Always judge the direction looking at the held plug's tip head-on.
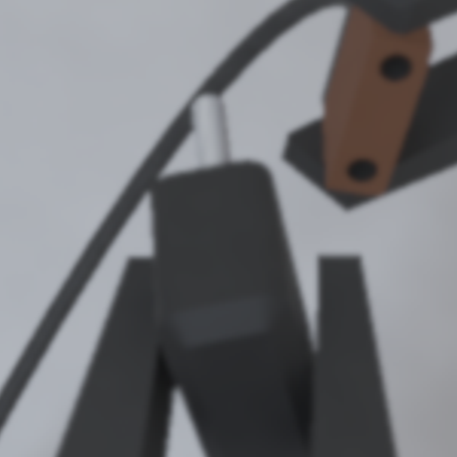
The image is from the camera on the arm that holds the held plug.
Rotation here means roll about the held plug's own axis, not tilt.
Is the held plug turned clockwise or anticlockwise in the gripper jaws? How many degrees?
Clockwise, 7°

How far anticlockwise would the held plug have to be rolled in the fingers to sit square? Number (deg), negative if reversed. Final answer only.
+7

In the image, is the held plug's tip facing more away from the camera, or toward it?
Away
